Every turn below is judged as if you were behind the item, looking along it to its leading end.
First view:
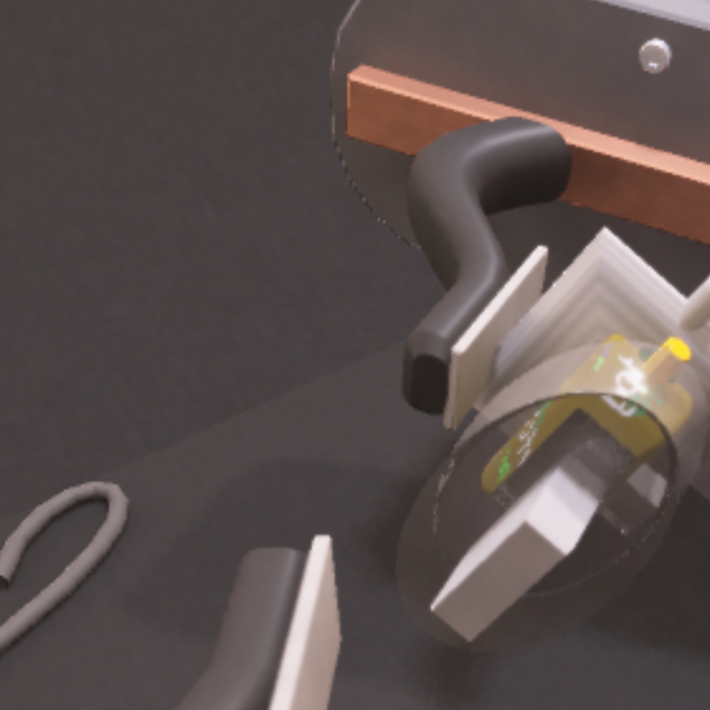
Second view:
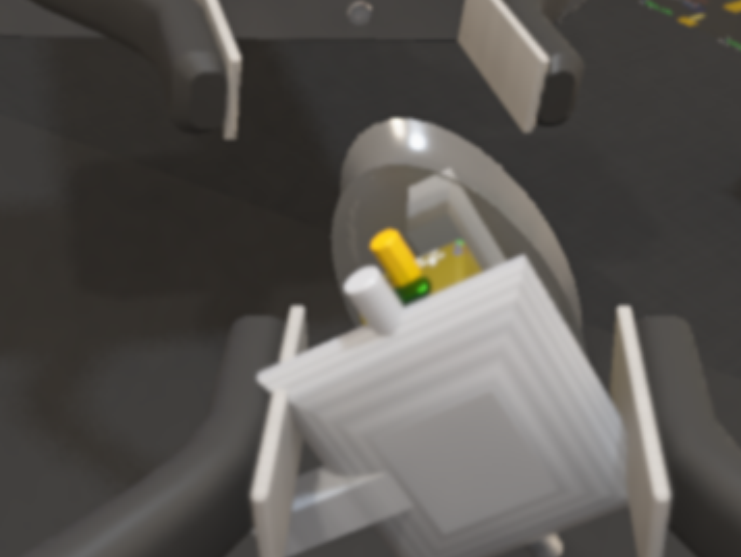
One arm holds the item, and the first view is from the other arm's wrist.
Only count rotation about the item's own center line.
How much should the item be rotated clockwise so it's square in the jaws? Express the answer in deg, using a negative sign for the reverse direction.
28
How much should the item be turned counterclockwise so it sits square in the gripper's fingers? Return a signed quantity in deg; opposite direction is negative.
-28
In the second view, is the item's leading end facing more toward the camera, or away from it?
away
